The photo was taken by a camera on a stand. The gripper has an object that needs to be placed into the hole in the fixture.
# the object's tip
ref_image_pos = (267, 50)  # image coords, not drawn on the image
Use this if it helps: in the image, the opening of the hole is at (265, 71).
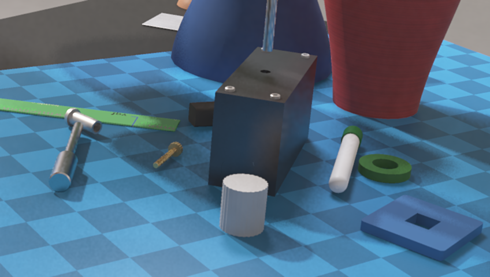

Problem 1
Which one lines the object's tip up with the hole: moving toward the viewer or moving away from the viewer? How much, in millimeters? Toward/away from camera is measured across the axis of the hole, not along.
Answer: 0 mm
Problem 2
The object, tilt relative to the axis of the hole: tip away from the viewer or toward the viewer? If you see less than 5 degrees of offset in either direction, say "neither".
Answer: neither
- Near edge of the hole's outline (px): (265, 73)
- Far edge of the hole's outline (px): (265, 69)
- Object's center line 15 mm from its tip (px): (270, 20)
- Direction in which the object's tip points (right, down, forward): [-0.08, 0.93, 0.36]
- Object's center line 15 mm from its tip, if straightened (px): (270, 20)
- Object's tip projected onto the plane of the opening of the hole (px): (265, 71)
